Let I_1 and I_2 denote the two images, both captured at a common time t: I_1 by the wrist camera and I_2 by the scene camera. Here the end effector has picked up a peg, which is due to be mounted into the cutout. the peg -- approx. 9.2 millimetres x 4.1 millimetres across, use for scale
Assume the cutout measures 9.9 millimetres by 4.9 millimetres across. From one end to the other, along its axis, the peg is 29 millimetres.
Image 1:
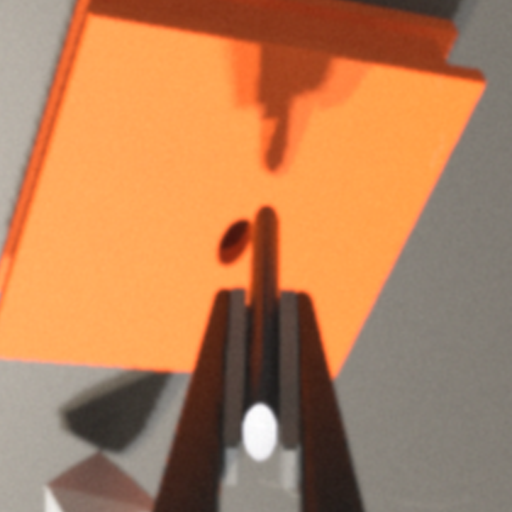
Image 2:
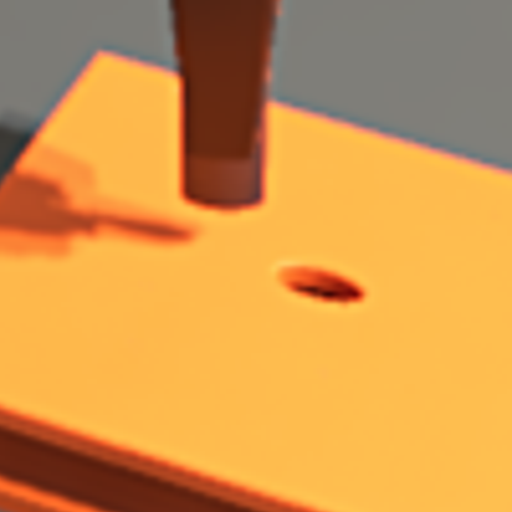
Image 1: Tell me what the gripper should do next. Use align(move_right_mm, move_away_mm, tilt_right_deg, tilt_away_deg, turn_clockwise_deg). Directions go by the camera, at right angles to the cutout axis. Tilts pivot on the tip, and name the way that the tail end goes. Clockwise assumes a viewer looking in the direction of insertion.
align(-4.9, 10.4, 10, 5, 18)
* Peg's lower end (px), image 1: (266, 227)
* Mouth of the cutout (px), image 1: (235, 242)
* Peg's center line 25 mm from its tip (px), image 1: (261, 399)
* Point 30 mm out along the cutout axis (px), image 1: (267, 448)
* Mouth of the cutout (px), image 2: (318, 282)
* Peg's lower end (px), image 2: (223, 198)
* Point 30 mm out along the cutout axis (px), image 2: (349, 53)
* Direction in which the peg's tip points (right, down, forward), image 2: [-0.02, 0.64, 0.77]
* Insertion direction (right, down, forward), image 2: [-0.09, 0.77, 0.63]
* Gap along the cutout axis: 7 mm
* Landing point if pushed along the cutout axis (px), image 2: (217, 251)
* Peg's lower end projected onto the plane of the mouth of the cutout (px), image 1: (258, 187)
